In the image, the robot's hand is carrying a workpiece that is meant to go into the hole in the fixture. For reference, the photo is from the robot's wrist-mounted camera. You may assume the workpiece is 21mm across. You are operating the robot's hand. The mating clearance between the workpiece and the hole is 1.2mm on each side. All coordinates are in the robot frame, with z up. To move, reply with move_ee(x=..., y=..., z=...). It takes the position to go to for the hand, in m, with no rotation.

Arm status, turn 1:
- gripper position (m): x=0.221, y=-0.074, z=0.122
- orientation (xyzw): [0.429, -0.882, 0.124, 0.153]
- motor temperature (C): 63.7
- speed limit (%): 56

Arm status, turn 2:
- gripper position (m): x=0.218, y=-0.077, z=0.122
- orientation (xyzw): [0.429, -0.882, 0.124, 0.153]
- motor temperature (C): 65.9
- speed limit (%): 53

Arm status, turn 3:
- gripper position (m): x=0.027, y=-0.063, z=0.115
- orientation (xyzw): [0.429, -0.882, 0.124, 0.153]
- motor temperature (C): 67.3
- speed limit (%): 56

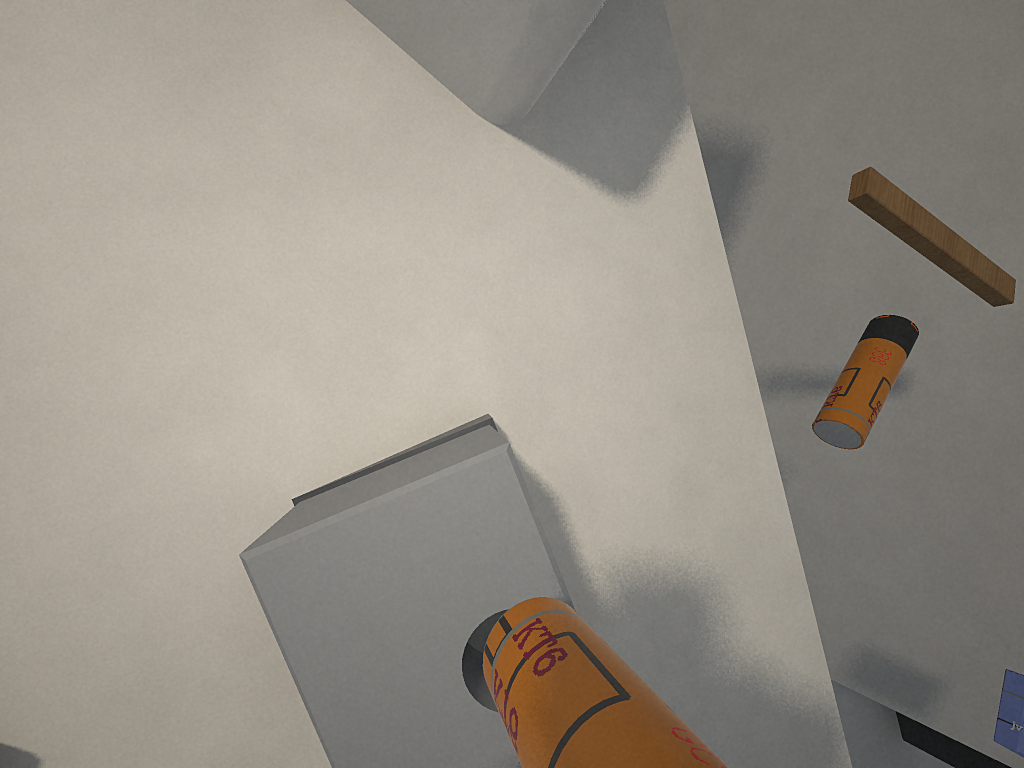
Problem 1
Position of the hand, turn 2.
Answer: x=0.218, y=-0.077, z=0.122
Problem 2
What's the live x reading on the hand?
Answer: 0.027 m
